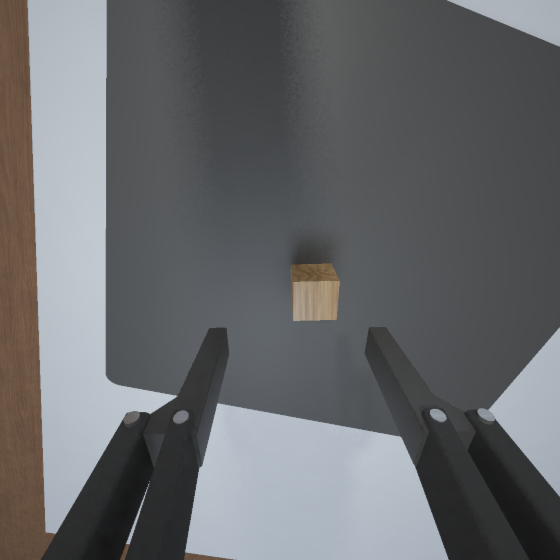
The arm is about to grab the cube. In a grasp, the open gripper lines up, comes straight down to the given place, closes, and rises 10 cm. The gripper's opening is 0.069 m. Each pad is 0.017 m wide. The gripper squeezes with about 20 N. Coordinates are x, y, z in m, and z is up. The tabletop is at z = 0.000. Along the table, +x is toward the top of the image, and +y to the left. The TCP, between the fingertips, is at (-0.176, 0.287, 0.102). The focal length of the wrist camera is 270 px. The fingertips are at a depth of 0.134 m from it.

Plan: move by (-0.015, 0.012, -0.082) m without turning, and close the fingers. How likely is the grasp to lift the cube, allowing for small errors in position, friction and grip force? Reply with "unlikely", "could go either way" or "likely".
unlikely

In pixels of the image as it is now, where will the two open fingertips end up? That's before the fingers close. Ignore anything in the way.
(230, 291) and (317, 291)
